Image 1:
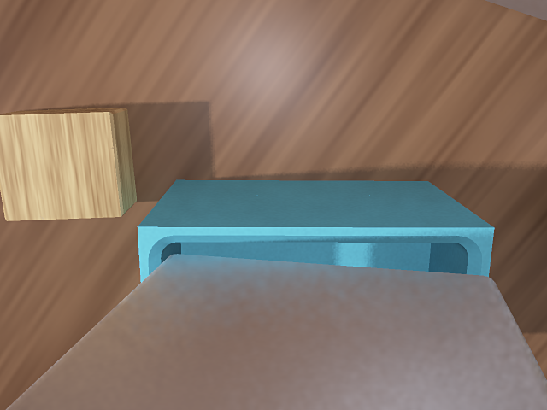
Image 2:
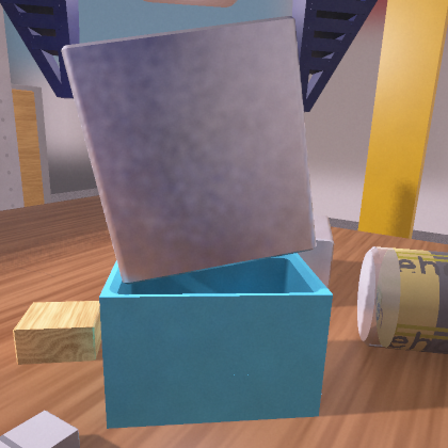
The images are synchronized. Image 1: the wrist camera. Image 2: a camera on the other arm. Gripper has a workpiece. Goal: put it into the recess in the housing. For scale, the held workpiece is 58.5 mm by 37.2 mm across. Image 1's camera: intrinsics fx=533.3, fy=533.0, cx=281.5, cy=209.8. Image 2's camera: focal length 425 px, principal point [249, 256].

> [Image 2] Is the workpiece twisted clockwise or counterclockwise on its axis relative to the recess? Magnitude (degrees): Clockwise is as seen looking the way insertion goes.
0°
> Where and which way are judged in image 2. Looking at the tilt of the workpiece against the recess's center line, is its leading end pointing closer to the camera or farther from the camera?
Farther
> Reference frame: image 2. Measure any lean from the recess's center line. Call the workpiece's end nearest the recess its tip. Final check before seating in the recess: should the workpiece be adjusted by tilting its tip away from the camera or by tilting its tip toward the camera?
It should be adjusted by tilting its tip 2° toward the camera.
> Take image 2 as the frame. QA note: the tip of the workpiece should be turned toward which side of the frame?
Left
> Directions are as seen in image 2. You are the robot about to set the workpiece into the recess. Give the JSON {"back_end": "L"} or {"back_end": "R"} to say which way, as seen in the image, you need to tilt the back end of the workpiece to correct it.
{"back_end": "R"}
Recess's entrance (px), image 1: [314, 337]
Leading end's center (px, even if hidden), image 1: [320, 356]
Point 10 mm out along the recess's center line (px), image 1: [319, 364]
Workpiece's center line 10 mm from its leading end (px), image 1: [314, 387]
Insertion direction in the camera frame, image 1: [-0.02, -0.26, 0.97]
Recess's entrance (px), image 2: [215, 269]
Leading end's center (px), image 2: [217, 248]
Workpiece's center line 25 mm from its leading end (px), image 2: [204, 174]
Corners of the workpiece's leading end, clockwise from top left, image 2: [137, 248], [287, 221], [315, 249], [124, 285]
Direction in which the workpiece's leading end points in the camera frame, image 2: [0.14, 0.93, 0.34]
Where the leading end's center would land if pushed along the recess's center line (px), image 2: [216, 269]
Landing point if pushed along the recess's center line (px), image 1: [317, 337]
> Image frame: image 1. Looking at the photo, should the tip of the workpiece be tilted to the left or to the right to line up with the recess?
To the left.
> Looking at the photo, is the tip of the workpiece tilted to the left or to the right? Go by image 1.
To the right.
